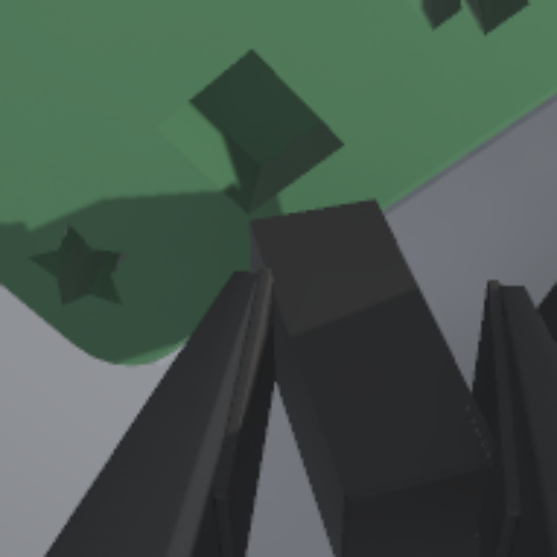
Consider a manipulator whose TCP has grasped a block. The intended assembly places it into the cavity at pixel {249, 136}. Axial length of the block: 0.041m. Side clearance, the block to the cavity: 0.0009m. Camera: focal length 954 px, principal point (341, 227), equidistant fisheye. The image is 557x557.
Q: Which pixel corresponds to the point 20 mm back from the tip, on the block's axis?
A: (357, 370)
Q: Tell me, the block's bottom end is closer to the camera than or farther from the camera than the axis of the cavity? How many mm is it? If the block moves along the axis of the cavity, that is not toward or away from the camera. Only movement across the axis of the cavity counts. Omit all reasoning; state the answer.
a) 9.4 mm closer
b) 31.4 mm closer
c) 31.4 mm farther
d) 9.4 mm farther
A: d
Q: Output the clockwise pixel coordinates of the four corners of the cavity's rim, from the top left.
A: (156, 128), (251, 48), (345, 144), (248, 215)
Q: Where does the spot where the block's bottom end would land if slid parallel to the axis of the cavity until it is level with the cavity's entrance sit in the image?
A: (317, 212)
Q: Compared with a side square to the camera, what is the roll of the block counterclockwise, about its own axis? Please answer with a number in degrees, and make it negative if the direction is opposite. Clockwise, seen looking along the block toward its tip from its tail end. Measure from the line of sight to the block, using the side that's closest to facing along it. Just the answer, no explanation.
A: -16
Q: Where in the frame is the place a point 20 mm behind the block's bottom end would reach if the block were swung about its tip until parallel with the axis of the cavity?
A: (295, 359)
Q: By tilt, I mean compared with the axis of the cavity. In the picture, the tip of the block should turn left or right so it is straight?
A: right
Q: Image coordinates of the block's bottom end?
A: (311, 253)
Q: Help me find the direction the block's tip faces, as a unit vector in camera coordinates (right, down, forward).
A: [-0.29, -0.65, 0.71]
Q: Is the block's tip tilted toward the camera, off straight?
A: Yes.
